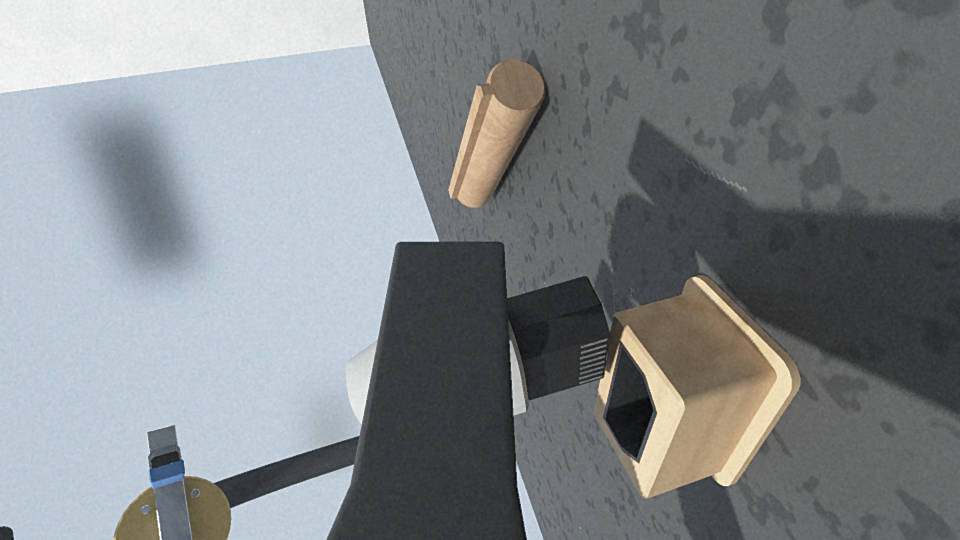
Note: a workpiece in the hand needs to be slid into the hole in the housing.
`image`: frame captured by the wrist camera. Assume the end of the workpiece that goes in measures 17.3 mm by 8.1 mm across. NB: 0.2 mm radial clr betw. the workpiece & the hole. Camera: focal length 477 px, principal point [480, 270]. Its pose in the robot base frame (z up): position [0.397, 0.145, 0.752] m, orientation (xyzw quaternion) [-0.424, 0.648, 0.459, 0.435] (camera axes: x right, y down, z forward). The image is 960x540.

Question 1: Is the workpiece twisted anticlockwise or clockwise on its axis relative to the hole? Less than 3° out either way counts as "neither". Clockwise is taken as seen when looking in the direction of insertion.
clockwise
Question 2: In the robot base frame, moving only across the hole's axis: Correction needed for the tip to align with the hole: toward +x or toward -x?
-x
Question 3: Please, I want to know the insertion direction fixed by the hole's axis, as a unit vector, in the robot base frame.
[0.00, 0.00, -1.00]
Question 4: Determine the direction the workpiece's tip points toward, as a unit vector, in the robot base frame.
[0.02, -0.16, -0.99]
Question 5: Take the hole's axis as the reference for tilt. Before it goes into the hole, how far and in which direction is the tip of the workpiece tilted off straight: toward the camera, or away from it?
9° toward the camera
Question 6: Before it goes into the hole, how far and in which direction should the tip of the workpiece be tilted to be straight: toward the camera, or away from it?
9° away from the camera
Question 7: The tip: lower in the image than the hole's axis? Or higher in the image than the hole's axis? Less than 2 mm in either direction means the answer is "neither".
higher
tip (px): [596, 333]
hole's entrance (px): [628, 409]
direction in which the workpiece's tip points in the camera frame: [0.96, -0.27, 0.05]
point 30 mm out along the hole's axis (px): [419, 476]
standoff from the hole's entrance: 0.0016 m
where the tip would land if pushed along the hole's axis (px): [606, 330]
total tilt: 9°
